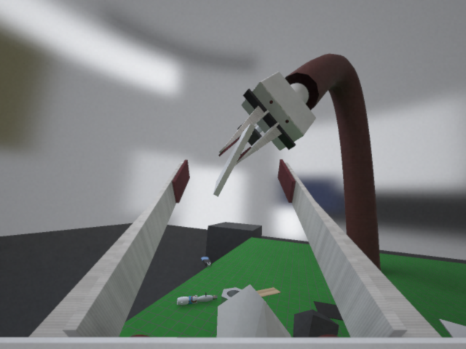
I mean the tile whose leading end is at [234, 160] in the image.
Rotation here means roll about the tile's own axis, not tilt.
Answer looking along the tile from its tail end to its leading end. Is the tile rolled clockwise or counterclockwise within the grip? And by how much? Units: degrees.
clockwise, 21°
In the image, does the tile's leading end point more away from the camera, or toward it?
toward
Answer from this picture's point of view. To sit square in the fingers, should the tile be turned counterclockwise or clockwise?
clockwise
